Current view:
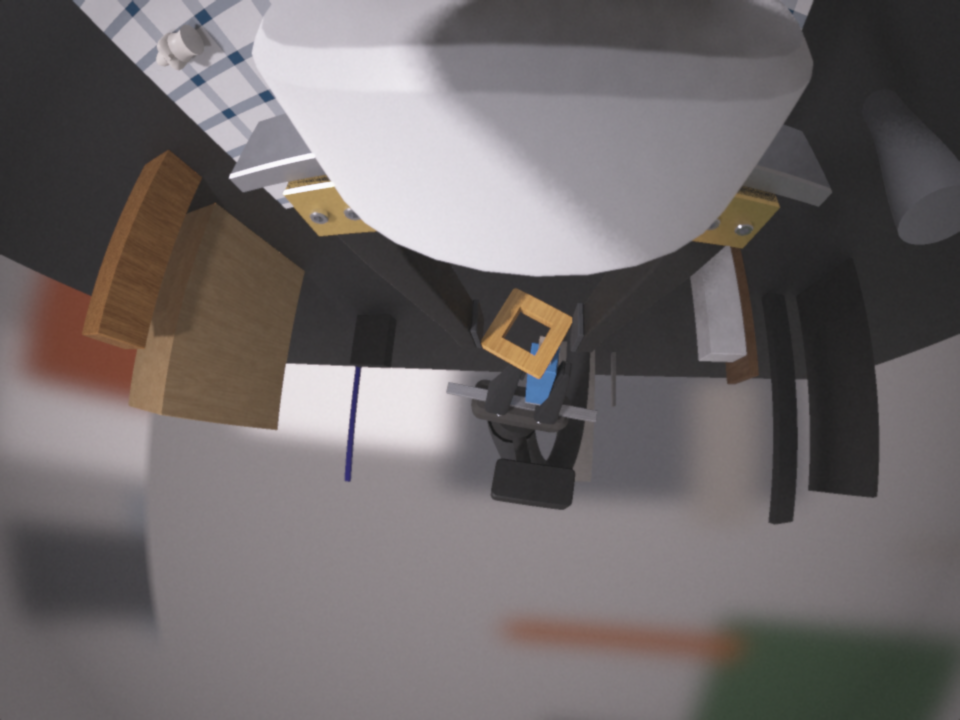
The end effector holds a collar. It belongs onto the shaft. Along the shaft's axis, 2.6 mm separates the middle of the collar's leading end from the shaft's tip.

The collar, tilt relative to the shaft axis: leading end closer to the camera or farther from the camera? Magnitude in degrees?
farther, 4 degrees

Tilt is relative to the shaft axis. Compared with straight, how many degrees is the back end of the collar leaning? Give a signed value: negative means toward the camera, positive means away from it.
-4°

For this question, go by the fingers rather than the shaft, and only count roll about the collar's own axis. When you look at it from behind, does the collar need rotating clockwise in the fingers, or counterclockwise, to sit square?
counterclockwise

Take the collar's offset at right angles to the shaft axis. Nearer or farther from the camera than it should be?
farther

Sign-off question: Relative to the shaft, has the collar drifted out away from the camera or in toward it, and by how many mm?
Out away from the camera, 3 mm

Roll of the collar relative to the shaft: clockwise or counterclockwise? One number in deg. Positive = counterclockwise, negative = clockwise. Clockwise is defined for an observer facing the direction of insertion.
-20

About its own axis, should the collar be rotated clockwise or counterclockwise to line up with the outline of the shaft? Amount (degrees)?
counterclockwise, 20 degrees
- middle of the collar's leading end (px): (527, 335)
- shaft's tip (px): (546, 344)
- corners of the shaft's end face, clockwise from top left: (540, 336), (555, 338), (553, 353), (537, 350)
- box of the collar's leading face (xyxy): [481, 293, 572, 380]
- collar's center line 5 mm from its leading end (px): (527, 331)
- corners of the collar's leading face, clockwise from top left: (514, 293), (572, 323), (540, 380), (481, 347)
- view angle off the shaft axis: 21 degrees
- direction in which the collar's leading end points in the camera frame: [0.10, 0.24, 0.96]
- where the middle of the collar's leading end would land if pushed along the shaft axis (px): (527, 337)
